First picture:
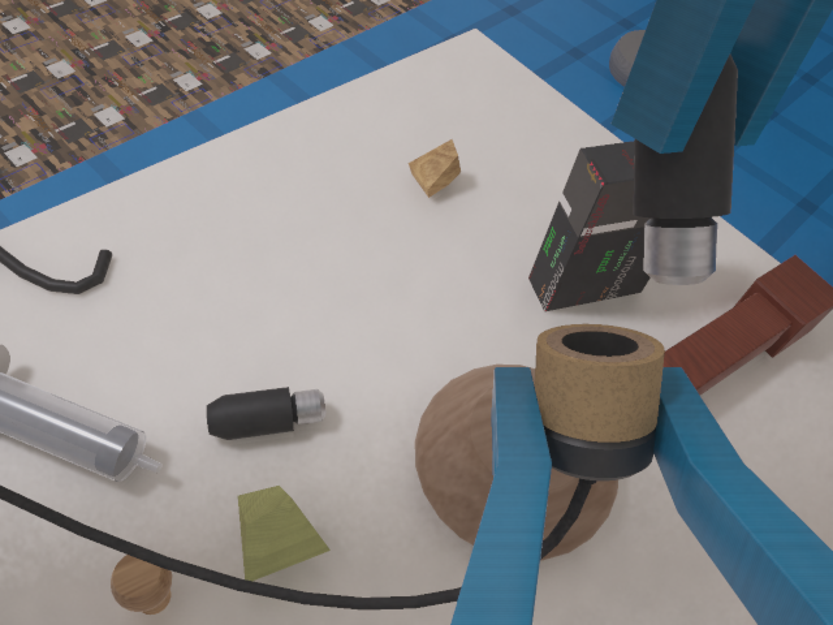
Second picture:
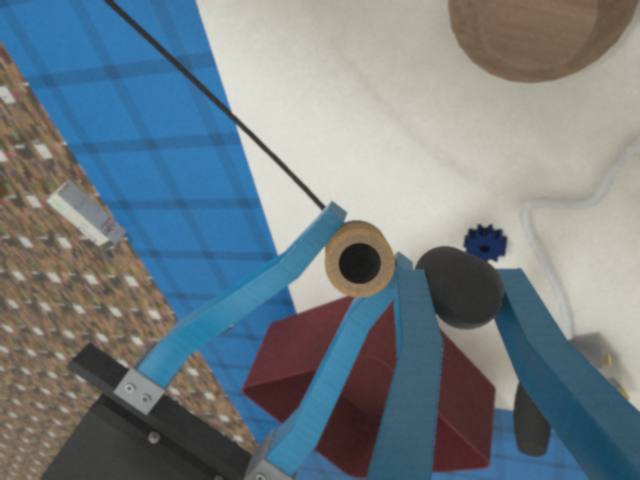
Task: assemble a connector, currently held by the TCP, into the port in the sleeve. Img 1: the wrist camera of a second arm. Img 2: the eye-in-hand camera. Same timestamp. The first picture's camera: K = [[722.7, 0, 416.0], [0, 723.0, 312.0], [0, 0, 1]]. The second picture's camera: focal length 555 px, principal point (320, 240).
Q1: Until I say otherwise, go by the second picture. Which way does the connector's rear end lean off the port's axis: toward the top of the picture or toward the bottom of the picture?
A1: Up

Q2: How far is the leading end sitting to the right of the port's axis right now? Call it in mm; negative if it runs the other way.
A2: 24.2

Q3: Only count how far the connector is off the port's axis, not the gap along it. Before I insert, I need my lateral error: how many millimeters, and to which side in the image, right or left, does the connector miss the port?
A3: 24.2 mm, right
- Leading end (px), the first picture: (678, 280)
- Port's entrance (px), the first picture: (599, 343)
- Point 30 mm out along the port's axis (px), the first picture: (612, 187)
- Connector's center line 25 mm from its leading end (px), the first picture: (682, 158)
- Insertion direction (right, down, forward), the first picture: [0.00, 0.95, 0.30]
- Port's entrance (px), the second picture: (359, 263)
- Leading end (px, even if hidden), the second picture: (435, 270)
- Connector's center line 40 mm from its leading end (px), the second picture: (466, 292)
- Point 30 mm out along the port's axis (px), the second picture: (366, 285)
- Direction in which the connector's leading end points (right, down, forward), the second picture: [0.01, -0.09, 1.00]
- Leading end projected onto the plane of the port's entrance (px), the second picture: (430, 264)
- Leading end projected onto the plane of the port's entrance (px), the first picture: (674, 320)
